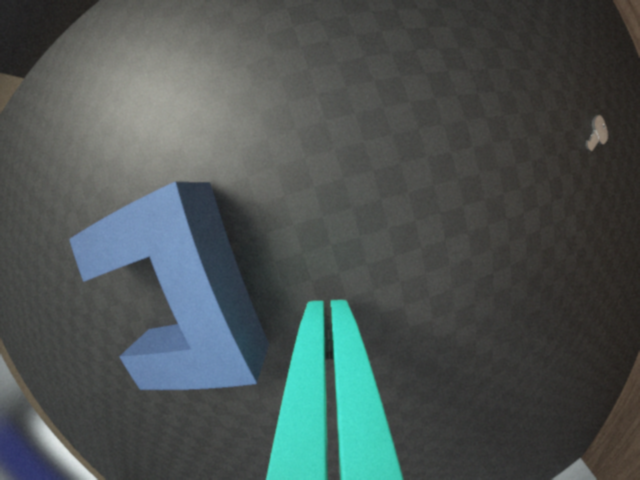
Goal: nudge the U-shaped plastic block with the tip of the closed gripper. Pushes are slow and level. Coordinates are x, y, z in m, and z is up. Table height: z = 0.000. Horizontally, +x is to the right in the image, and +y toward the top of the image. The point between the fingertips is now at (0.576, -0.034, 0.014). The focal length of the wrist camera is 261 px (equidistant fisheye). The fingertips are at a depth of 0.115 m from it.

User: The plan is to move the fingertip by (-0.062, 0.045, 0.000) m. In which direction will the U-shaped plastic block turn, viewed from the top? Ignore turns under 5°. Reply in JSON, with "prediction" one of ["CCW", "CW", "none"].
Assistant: {"prediction": "CCW"}

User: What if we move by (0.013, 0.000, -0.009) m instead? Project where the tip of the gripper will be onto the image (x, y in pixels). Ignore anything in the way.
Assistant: (353, 296)
